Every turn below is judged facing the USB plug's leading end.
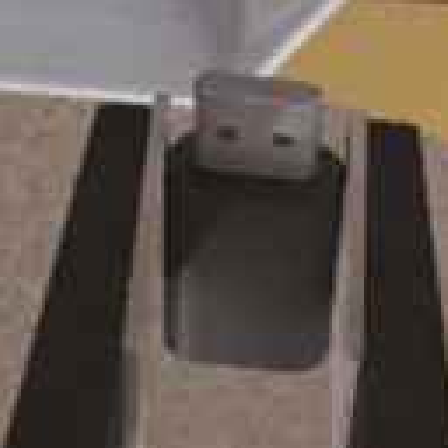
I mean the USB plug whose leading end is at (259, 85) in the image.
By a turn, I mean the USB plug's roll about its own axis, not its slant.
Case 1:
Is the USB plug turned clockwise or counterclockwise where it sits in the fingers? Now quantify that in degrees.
6° clockwise
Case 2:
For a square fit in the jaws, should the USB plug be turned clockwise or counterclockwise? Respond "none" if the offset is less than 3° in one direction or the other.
counterclockwise
